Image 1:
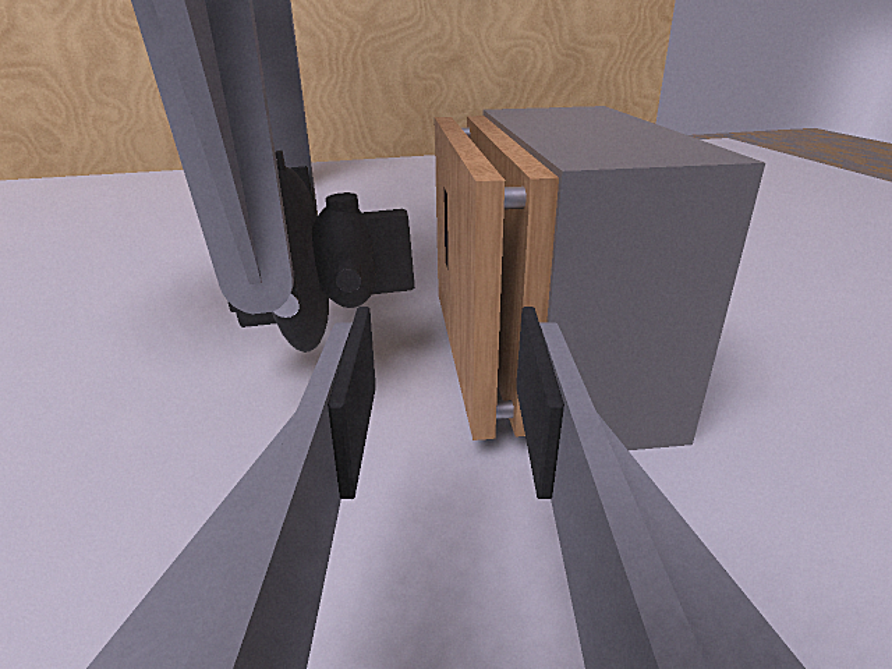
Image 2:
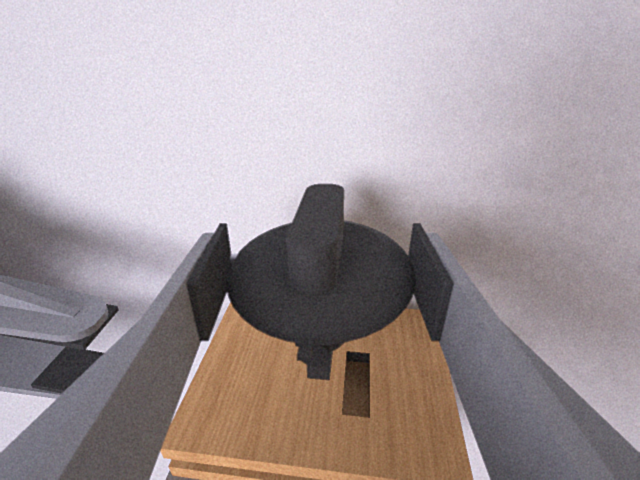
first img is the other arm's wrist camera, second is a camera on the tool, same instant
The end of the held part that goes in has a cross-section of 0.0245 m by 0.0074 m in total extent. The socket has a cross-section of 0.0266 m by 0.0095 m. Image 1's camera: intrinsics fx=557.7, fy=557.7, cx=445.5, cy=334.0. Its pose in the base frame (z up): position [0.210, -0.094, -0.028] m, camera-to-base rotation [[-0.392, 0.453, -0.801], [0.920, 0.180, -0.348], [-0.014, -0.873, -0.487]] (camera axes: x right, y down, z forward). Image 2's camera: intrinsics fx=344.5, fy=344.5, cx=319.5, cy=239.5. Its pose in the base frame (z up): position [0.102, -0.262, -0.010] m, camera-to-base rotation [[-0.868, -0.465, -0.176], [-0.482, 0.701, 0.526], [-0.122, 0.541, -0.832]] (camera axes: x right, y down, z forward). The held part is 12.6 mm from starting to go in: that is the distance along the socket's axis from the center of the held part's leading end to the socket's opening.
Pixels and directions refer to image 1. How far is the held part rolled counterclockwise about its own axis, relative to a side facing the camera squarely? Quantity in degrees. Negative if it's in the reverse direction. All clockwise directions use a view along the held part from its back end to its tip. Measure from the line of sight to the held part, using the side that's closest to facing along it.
-20
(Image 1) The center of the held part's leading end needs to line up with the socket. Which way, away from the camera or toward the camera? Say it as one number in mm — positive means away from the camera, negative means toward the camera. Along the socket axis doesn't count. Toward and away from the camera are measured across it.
11.5
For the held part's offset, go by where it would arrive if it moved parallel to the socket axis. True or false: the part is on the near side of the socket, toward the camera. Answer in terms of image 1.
True
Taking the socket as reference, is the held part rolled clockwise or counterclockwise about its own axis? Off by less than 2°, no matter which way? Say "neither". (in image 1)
neither
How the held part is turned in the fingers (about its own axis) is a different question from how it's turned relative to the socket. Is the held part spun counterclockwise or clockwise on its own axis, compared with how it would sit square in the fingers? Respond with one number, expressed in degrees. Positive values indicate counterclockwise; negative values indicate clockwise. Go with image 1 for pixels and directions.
-7
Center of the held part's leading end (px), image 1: (411, 249)
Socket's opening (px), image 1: (446, 229)
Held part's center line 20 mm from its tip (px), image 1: (347, 256)
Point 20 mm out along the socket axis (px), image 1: (386, 232)
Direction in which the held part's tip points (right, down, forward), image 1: [0.99, -0.11, 0.09]
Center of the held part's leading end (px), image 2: (322, 351)
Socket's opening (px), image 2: (357, 381)
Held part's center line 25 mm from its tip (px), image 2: (321, 296)
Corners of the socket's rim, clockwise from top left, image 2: (346, 350), (370, 353), (370, 417), (341, 414)
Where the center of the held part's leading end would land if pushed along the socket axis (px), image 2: (322, 373)
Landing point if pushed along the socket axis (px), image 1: (450, 247)
